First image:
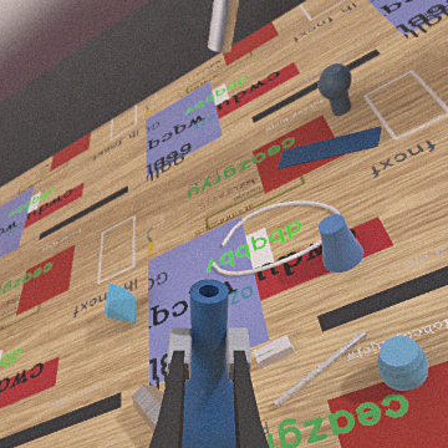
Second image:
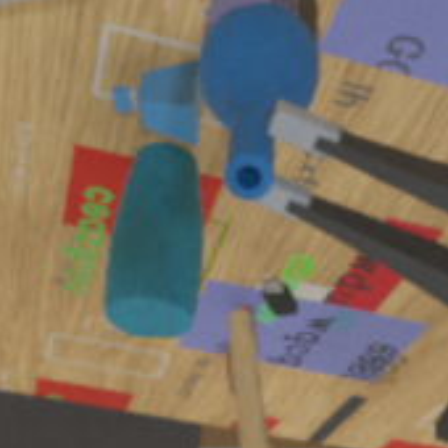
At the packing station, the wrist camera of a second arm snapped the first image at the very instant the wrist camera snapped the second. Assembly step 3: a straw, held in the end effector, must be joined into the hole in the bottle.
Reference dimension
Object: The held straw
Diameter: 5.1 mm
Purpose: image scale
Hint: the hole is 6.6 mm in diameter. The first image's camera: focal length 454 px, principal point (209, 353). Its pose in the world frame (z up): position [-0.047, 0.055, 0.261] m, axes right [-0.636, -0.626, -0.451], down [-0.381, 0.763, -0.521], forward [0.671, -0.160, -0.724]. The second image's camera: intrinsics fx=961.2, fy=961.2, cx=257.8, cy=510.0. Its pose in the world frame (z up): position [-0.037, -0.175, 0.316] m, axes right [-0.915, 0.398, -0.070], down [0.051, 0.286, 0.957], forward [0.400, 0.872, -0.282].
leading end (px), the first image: (219, 48)
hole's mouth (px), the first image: (209, 290)
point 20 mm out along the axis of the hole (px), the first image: (209, 236)
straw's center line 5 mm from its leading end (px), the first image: (223, 21)
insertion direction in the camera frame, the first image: [0.00, 0.70, 0.71]
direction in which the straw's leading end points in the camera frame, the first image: [-0.15, 0.65, 0.74]
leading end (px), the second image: (240, 320)
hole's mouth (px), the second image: (248, 177)
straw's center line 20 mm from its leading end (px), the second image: (245, 369)
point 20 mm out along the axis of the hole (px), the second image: (245, 216)
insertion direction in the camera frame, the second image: [0.04, -0.71, 0.70]
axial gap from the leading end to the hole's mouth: 0.067 m
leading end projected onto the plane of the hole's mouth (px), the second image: (253, 170)
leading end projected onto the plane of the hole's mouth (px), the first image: (216, 291)

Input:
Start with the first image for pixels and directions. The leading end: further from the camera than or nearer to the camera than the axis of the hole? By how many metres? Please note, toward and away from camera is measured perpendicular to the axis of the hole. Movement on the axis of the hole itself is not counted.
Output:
0.000 m

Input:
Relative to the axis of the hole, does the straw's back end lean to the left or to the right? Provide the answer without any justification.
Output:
right

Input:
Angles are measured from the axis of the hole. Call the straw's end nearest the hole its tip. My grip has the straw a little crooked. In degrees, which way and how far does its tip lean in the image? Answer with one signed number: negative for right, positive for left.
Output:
8.8°

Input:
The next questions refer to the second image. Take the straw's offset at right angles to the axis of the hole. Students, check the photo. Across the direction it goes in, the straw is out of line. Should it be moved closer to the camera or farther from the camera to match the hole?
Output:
Farther

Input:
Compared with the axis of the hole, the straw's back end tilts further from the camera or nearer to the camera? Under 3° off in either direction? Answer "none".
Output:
nearer

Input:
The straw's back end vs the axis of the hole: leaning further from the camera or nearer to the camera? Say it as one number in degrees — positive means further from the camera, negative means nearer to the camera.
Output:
-7.6
